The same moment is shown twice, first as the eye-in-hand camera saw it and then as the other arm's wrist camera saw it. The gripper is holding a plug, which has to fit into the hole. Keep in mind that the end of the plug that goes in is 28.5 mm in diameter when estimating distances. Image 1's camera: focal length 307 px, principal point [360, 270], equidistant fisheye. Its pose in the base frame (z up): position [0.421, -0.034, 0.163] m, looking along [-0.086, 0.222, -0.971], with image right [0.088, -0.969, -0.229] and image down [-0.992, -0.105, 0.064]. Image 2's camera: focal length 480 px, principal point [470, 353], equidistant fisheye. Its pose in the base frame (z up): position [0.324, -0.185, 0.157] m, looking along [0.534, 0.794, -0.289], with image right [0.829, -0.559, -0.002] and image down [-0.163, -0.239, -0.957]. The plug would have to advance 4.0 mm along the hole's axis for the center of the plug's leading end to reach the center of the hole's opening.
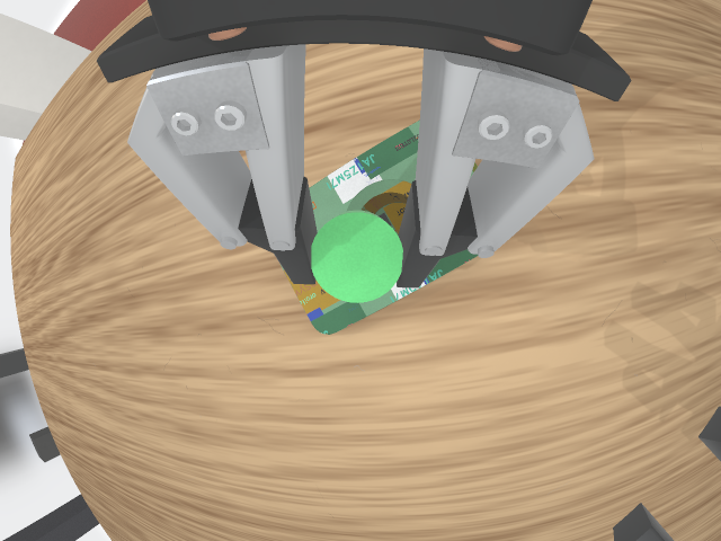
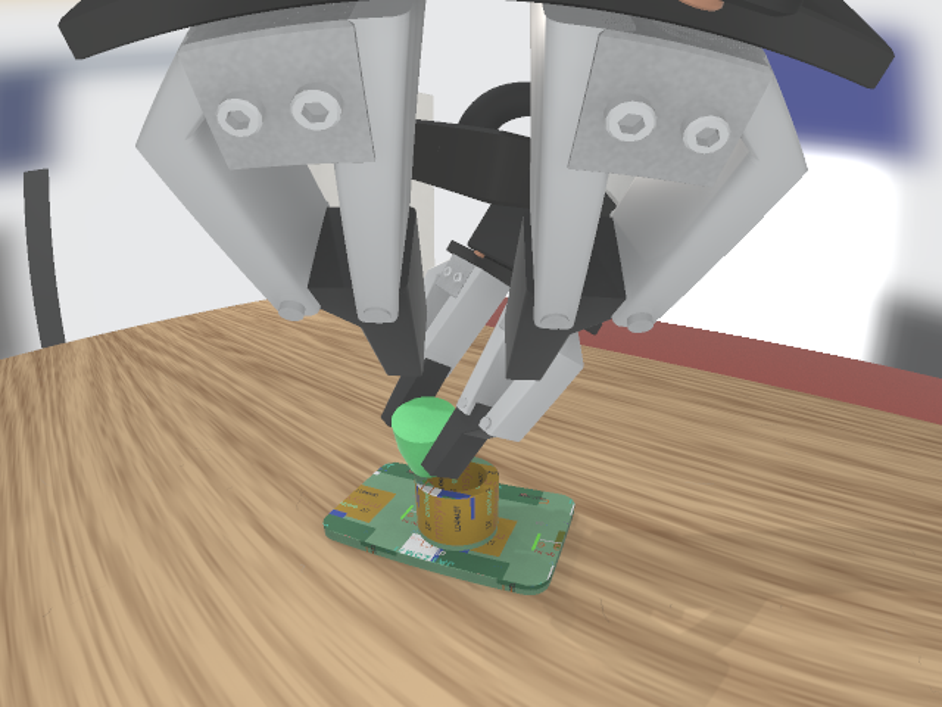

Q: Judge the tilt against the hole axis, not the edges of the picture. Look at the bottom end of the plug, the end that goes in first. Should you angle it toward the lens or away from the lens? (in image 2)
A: toward
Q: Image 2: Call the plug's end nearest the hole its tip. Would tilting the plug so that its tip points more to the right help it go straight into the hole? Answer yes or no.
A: no
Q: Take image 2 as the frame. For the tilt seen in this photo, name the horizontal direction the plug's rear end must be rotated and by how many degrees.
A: Right, 3°
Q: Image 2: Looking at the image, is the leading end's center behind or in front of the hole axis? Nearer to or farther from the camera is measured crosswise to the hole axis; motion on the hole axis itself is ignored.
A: Behind
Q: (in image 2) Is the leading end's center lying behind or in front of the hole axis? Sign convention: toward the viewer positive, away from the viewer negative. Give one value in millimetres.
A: -7
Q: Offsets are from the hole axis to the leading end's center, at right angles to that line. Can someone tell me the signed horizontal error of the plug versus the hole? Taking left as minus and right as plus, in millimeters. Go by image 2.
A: -12 mm
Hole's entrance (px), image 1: [390, 226]
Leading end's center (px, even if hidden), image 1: [357, 241]
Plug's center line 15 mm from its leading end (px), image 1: [357, 249]
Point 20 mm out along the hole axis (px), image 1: [382, 222]
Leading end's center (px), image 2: [430, 460]
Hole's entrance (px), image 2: [456, 474]
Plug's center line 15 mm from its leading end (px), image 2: [427, 439]
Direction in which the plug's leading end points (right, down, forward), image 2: [0.04, 0.81, 0.58]
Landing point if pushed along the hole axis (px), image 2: [431, 468]
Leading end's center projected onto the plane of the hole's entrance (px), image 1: [359, 241]
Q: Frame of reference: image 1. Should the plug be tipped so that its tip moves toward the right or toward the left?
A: Its tip should move toward the right.
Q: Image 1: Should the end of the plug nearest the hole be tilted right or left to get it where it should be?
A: right
